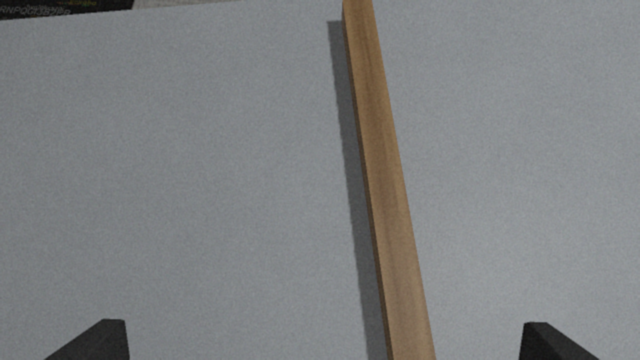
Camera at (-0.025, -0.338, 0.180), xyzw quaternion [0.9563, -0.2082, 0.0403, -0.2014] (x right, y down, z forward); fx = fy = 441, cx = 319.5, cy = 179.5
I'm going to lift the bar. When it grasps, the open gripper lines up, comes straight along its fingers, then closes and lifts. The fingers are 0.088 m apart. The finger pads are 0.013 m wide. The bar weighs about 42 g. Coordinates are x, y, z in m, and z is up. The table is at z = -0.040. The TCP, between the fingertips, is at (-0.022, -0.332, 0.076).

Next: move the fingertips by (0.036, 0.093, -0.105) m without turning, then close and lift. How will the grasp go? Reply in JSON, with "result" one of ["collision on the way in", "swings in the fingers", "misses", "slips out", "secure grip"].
{"result": "collision on the way in"}

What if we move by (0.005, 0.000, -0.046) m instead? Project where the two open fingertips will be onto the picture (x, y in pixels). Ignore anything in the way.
(199, 343) and (474, 345)

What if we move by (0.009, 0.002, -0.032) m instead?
(199, 327) and (499, 330)

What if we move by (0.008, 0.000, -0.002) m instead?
(163, 325) and (545, 327)
